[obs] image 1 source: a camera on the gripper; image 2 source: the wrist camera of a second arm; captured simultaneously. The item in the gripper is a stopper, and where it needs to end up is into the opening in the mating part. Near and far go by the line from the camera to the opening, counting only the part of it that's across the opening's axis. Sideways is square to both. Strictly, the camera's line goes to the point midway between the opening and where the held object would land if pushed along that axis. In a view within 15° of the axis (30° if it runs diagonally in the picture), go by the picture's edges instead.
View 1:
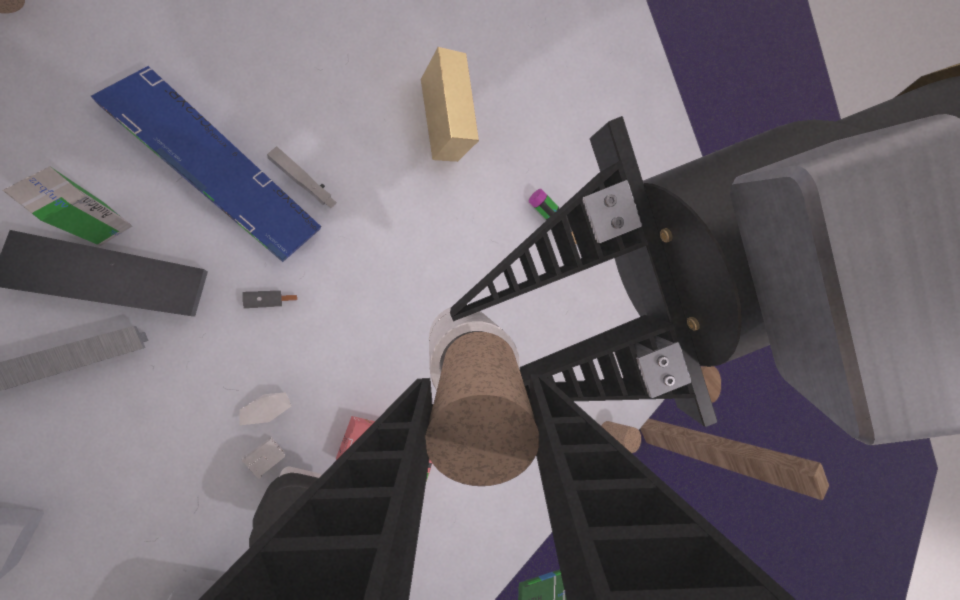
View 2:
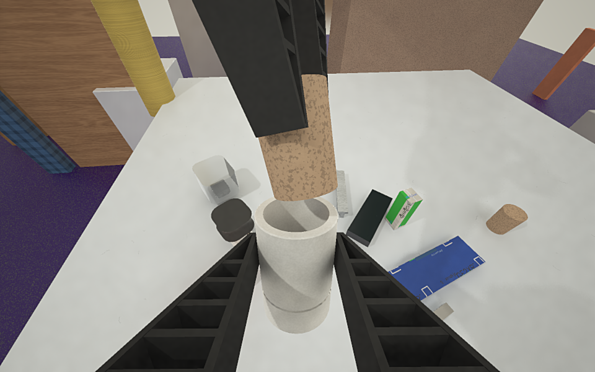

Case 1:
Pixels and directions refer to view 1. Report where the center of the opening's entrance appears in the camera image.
[475, 366]
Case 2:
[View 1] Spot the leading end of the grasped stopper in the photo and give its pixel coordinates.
[480, 364]
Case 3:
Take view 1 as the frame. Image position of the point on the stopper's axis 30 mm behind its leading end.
[482, 430]
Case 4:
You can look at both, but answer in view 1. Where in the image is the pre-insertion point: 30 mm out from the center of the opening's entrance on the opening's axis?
[492, 399]
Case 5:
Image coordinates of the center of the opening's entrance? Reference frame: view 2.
[296, 211]
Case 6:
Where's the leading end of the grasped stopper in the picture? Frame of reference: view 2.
[305, 190]
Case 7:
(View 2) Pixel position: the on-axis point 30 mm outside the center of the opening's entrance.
[295, 131]
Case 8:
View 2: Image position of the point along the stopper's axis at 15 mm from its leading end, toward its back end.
[297, 147]
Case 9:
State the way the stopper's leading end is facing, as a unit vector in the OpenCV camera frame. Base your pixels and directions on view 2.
[0.19, 0.96, 0.23]
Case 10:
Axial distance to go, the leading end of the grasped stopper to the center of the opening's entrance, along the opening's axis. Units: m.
0.010 m
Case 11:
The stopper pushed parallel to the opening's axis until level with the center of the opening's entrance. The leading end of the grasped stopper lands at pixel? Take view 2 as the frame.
[305, 213]
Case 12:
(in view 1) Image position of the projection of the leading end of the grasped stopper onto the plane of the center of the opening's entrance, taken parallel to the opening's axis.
[475, 356]
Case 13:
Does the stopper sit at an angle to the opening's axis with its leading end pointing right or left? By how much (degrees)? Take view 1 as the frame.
Right, 13 degrees
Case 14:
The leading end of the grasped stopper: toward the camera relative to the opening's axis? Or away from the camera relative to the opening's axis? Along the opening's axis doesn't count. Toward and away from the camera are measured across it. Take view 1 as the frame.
Toward
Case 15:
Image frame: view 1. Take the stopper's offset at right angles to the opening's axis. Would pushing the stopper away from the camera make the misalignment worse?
No
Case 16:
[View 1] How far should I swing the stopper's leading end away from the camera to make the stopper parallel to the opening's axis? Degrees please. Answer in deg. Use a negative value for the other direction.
+10
